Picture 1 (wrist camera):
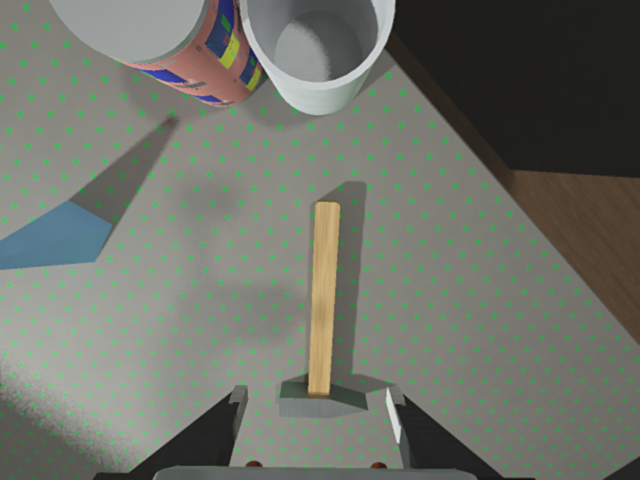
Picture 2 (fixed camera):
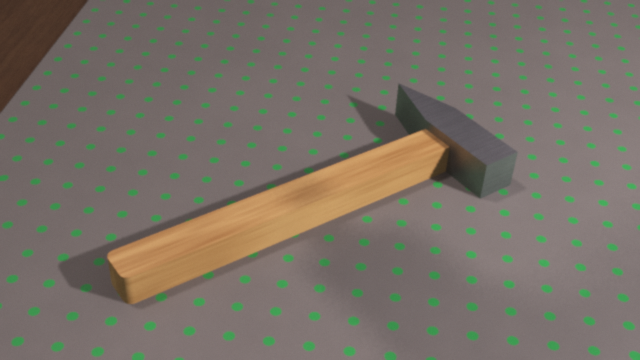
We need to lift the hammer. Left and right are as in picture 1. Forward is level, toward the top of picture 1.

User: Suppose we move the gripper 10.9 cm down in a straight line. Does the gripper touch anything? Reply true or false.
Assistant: false
